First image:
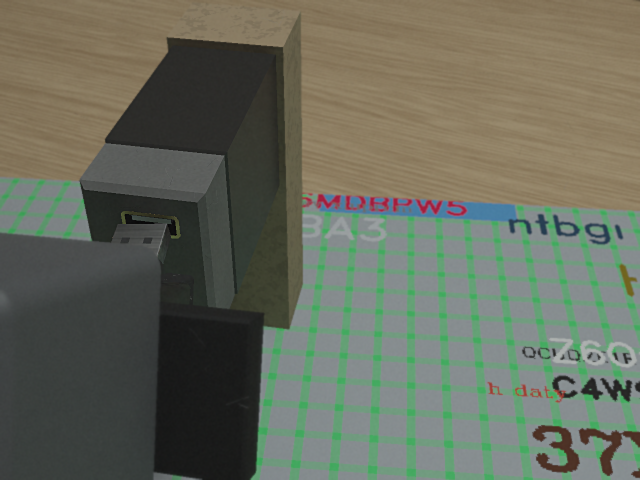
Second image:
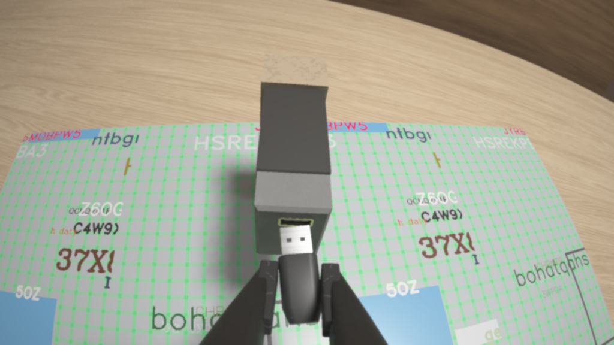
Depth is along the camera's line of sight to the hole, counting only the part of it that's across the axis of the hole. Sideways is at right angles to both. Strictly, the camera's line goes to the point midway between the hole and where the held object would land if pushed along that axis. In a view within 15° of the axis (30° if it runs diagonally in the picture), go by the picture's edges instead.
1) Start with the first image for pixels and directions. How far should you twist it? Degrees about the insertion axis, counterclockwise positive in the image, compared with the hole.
-4.4
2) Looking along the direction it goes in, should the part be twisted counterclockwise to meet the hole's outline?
No.
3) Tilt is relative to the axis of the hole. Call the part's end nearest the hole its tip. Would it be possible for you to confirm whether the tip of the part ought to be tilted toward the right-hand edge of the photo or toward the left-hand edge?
It ought to be tilted toward the right-hand edge.
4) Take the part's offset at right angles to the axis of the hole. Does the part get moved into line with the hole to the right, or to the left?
right
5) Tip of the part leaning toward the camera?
Yes
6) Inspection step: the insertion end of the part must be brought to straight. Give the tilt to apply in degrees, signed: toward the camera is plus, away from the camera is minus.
-3.2°
